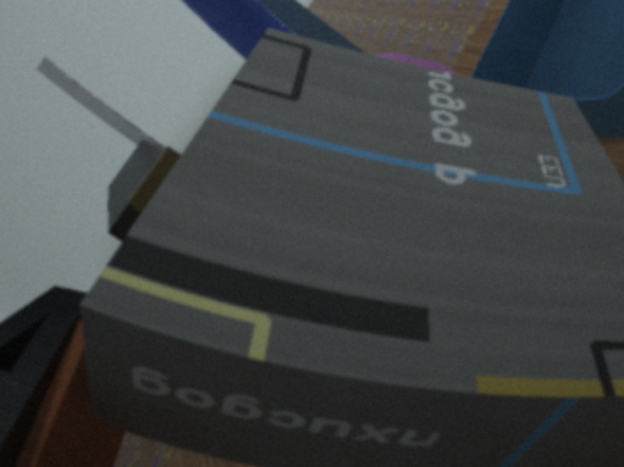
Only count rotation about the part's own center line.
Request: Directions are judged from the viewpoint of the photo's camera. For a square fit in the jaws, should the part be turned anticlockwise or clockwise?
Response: anticlockwise

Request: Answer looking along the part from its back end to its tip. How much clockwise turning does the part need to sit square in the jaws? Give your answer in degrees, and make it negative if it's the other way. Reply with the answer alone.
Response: -16
